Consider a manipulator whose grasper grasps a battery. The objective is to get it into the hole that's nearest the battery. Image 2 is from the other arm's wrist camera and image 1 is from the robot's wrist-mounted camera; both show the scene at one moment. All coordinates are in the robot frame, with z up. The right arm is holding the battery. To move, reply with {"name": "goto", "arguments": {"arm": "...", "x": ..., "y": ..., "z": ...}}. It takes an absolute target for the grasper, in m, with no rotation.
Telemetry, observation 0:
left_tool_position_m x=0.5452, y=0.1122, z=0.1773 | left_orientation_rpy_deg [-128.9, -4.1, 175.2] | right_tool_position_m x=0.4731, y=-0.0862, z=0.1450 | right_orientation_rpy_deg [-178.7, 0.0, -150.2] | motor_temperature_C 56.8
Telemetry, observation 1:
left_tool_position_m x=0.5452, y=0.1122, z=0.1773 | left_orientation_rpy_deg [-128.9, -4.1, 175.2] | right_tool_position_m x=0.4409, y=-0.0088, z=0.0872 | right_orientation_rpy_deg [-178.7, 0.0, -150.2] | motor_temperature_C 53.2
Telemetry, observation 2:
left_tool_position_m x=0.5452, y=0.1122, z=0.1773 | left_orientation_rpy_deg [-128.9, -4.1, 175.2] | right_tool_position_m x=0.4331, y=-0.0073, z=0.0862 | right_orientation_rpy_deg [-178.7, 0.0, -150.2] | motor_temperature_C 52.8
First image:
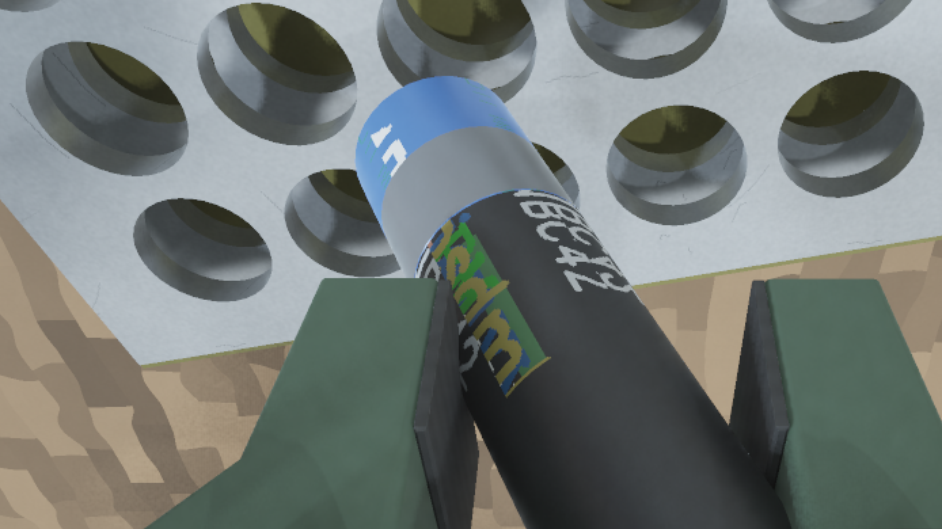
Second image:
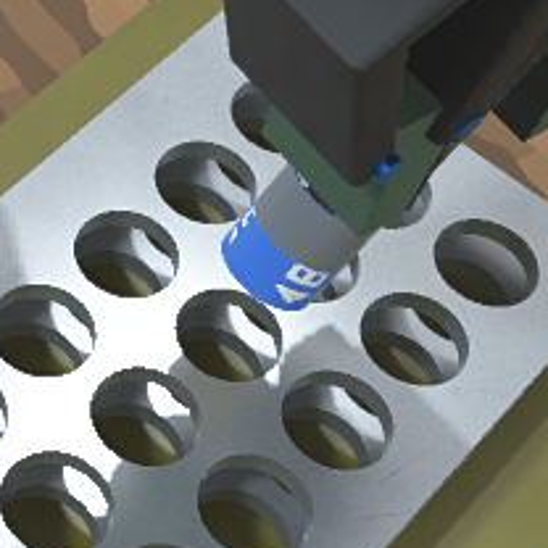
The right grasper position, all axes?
x=0.4331, y=-0.0073, z=0.0862
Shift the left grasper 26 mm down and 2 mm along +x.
{"name": "goto", "arguments": {"arm": "left", "x": 0.5472, "y": 0.1122, "z": 0.1513}}
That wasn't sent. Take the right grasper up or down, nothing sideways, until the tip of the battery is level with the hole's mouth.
{"name": "goto", "arguments": {"arm": "right", "x": 0.4331, "y": -0.0073, "z": 0.0634}}
